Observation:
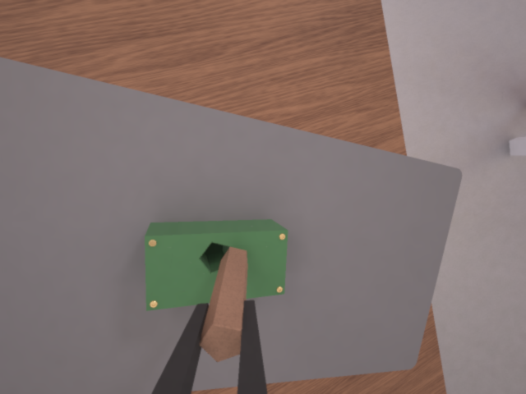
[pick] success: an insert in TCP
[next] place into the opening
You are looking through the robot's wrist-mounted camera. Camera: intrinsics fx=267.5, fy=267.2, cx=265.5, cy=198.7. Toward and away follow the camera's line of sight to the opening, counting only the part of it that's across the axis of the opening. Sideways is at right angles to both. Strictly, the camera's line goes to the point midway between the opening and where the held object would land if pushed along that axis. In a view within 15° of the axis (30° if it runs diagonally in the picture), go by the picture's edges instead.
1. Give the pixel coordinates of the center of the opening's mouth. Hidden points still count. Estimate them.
(216, 257)

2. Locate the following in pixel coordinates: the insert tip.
(235, 258)

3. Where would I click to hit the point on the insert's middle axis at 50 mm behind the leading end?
(230, 293)

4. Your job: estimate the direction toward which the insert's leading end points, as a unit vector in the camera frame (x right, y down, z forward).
[-0.04, -0.23, 0.97]

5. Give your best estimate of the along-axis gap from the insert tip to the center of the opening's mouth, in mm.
3.1 mm

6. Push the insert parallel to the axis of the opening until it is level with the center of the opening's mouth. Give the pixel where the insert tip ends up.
(234, 257)

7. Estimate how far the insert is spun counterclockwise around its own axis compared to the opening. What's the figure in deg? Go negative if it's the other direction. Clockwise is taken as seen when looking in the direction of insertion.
6

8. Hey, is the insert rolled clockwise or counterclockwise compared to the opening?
counterclockwise

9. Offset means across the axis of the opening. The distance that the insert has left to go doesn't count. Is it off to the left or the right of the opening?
right

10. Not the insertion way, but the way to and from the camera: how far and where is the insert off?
7.3 mm too far from the camera

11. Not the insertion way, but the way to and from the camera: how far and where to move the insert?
7.3 mm closer to the camera

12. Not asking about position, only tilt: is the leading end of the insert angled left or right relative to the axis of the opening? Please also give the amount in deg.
right, 16°
